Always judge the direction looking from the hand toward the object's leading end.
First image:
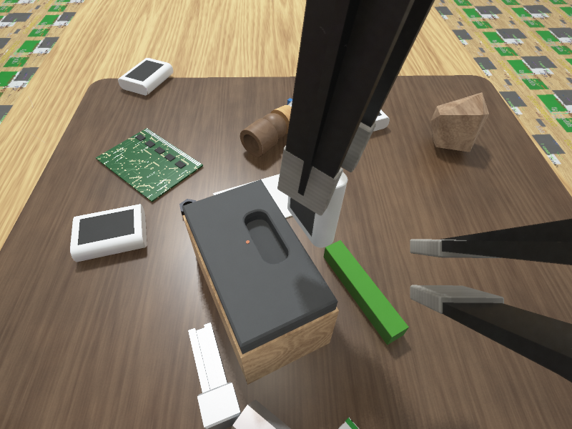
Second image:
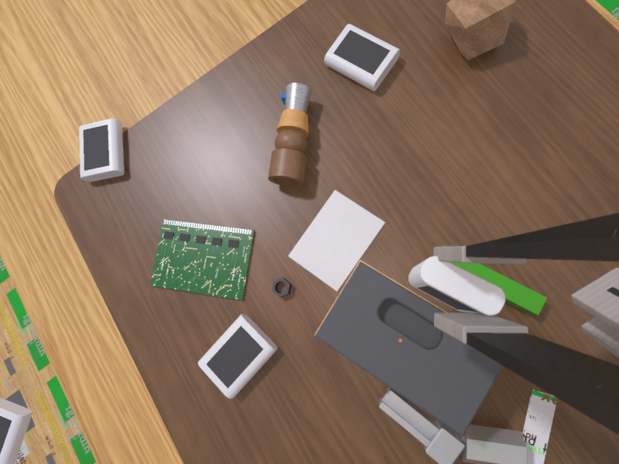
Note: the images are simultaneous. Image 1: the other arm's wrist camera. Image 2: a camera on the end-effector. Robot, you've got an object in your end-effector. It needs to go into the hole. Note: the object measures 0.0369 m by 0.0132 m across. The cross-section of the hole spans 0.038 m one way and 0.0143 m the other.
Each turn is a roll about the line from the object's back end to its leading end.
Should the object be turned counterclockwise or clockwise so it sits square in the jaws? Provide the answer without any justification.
counterclockwise
